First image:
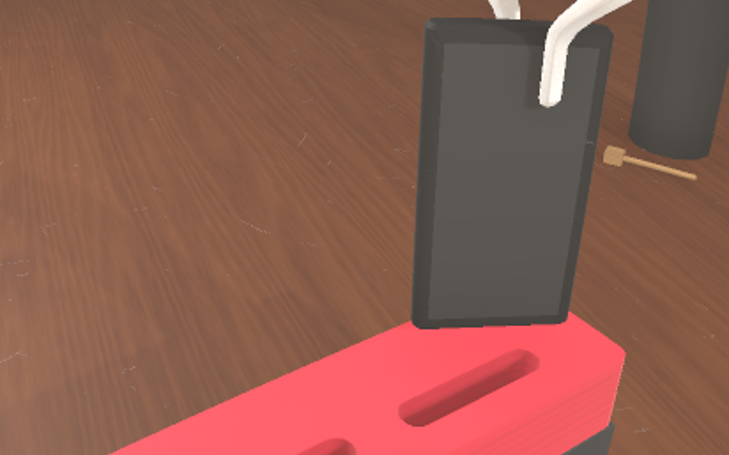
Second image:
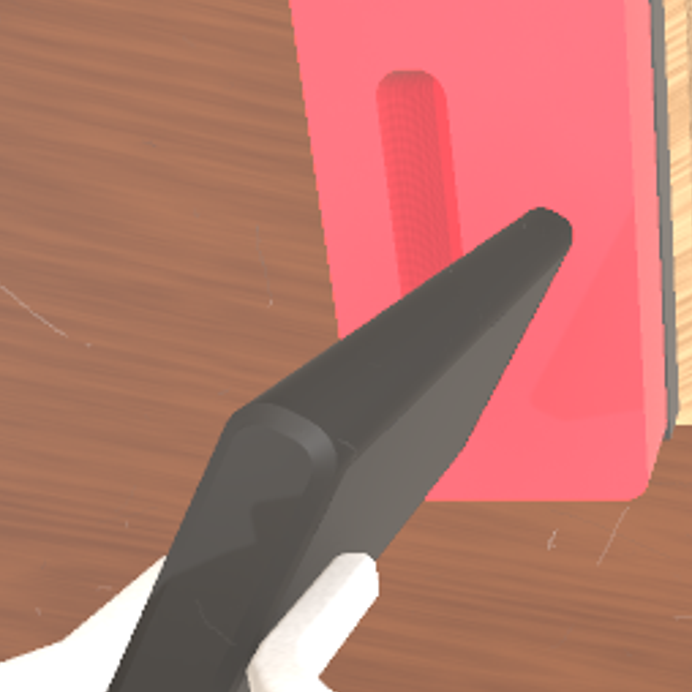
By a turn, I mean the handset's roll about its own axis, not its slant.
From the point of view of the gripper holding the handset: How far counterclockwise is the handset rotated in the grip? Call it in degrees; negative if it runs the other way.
-31
